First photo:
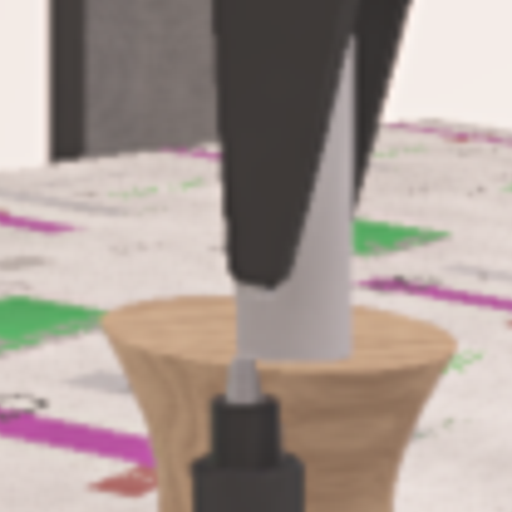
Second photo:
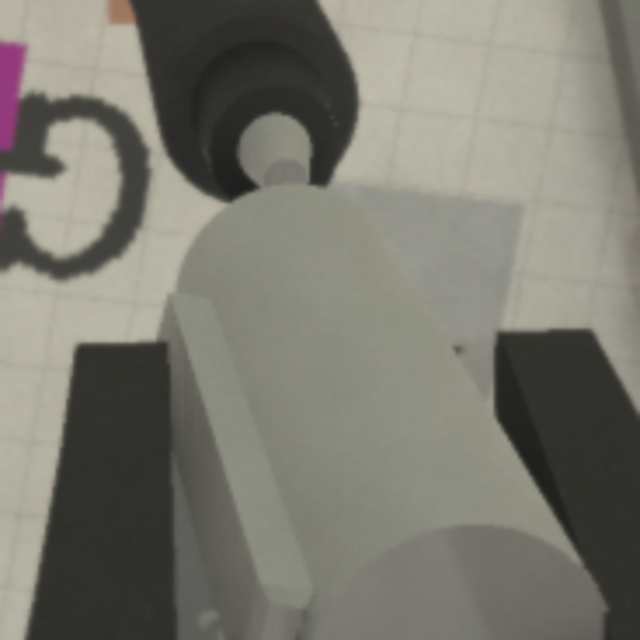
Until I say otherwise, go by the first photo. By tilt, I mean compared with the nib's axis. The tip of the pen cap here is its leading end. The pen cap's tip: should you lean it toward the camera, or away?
away

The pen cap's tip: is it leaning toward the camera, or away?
toward

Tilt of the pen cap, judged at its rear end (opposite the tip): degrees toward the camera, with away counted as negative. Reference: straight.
-3°

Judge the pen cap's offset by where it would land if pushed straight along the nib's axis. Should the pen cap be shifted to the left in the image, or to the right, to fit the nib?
It should be shifted to the left.

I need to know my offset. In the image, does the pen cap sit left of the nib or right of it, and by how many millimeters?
Right of it, 6.4 mm

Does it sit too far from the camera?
No.

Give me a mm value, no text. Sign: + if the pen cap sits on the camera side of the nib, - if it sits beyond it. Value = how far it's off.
2.4

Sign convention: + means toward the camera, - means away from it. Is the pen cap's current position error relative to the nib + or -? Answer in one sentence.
The error is +.
